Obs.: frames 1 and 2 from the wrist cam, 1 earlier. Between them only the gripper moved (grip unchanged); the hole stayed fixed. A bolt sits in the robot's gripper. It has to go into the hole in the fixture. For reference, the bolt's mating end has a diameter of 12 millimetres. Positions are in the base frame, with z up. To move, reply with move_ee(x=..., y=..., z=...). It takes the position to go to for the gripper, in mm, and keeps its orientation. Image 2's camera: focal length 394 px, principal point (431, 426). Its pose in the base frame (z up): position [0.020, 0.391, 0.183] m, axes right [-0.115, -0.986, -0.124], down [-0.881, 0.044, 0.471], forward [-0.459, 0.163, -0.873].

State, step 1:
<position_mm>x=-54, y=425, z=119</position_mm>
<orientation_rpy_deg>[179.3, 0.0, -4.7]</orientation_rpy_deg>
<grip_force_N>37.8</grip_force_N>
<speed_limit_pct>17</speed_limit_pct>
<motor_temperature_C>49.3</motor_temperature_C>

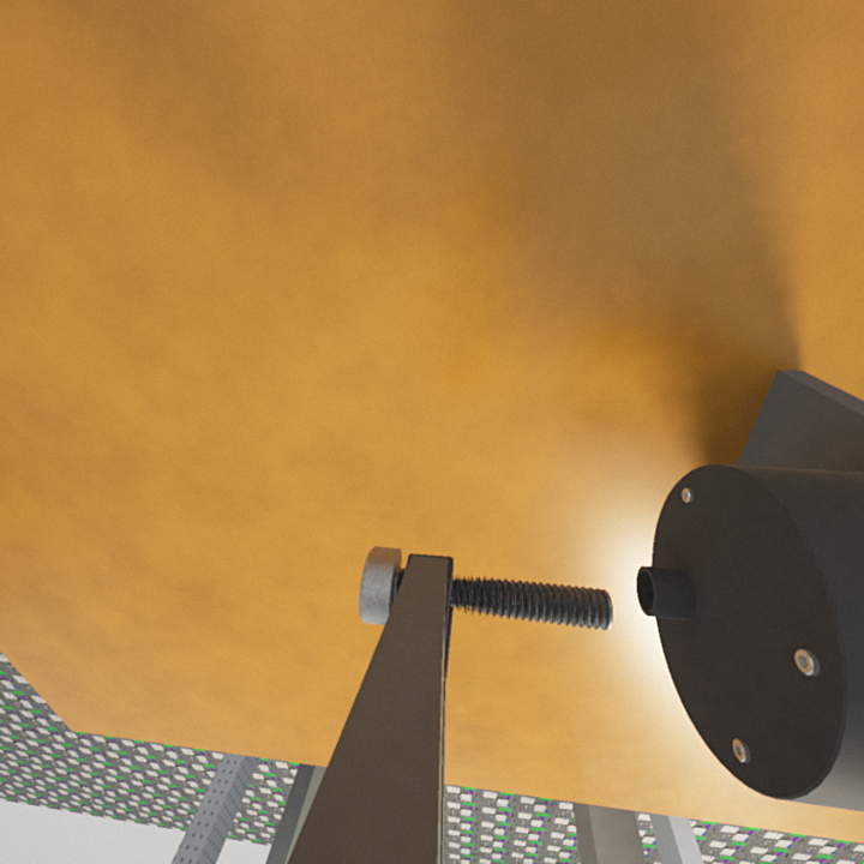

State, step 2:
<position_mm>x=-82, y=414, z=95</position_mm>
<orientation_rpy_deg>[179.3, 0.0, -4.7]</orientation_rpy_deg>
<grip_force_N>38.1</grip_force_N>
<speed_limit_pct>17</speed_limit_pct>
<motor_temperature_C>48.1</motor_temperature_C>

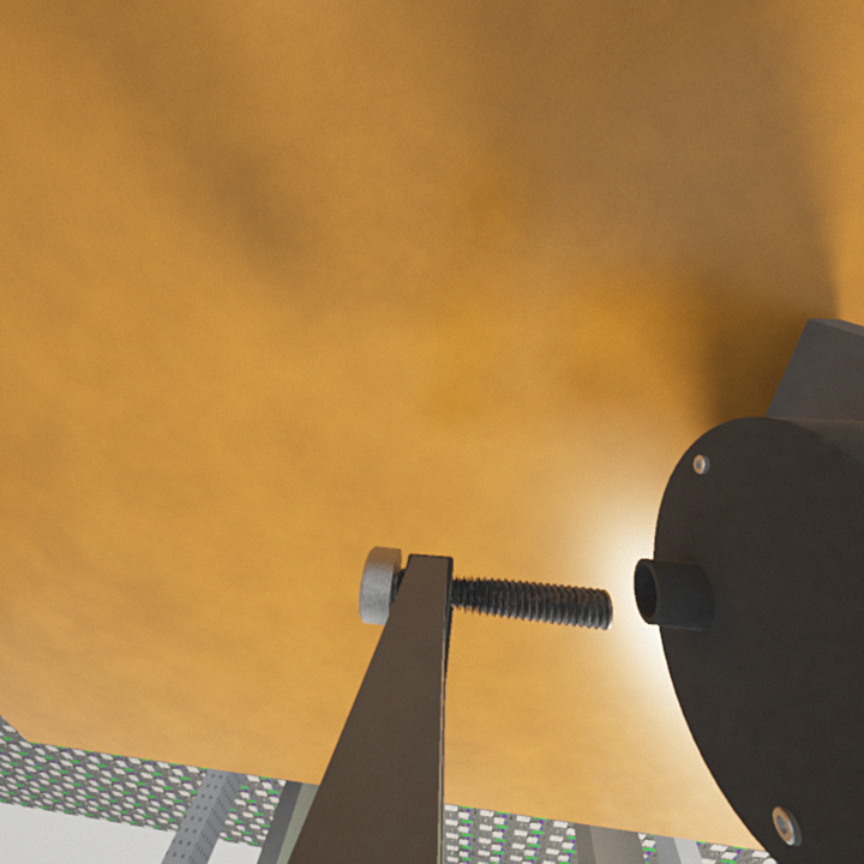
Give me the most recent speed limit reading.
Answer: 17%
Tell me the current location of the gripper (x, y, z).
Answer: x=-82, y=414, z=95
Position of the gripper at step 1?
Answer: x=-54, y=425, z=119
